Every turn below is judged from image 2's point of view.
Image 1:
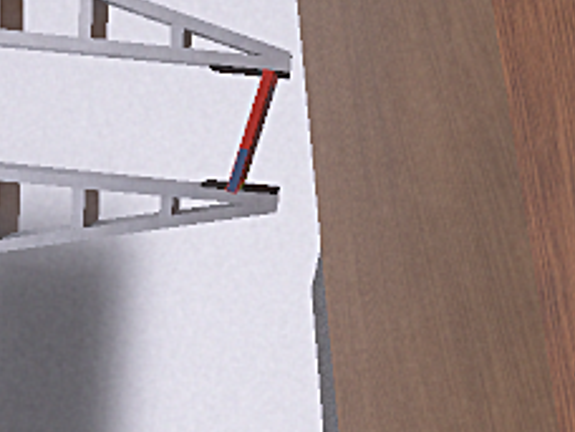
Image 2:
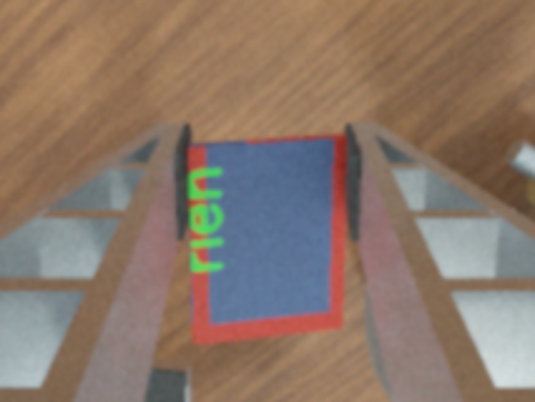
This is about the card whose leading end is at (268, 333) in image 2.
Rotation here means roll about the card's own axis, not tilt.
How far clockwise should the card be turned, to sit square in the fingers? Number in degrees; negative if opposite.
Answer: 13.0

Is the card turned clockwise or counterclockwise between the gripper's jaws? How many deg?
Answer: Counterclockwise, 13.0°
